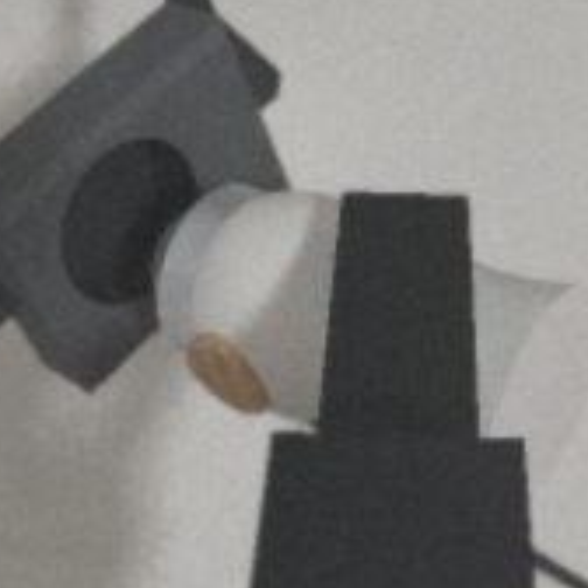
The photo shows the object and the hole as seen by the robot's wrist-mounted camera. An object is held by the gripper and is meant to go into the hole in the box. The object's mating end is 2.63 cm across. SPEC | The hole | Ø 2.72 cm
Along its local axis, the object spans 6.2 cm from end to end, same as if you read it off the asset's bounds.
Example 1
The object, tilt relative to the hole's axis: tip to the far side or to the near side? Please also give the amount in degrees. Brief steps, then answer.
Tip at (180, 254)
50 mm back along its center line: (465, 368)
If it were straight, that would be at (427, 375)
The difference has a component of 35.8 px to the far side
At about 4.2 px/mm, that's 35.8 / 4.2 = 8.5 mm
Its back end leans asin(8.5 / 50) = 10° that way, so its tip points to the near side
So: Near side, 10°
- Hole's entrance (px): (132, 222)
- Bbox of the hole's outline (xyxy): [61, 137, 199, 304]
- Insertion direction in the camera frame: [-0.72, -0.35, 0.60]
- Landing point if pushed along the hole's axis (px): (136, 233)
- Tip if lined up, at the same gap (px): (175, 243)
